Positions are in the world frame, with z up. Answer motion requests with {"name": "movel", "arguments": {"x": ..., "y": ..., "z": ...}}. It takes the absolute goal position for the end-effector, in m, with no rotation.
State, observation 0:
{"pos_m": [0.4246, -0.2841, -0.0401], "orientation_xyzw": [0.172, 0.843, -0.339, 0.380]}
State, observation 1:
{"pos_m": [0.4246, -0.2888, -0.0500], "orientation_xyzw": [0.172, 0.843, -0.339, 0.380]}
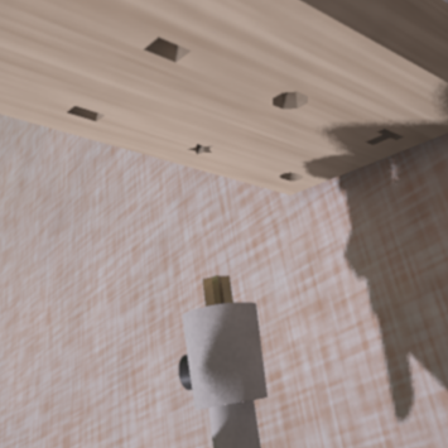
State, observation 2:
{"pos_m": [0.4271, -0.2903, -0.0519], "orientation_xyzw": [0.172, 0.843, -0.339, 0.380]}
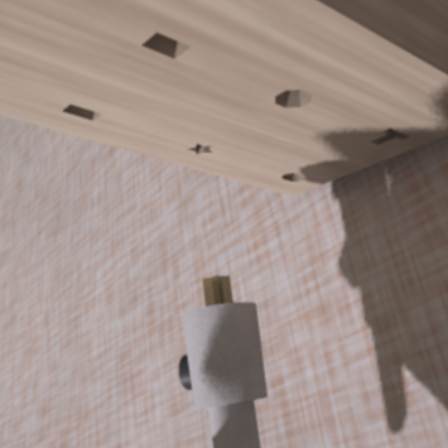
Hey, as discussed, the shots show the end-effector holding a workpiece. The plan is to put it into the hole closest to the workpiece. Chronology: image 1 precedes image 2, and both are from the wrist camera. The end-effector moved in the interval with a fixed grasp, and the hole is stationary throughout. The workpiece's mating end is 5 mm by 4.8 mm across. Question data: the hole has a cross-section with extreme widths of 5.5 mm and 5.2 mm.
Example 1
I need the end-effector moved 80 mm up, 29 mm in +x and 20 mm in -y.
{"name": "movel", "arguments": {"x": 0.4561, "y": -0.3103, "z": 0.0281}}
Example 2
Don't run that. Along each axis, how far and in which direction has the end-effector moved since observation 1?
[0.0025, -0.0015, -0.0019]
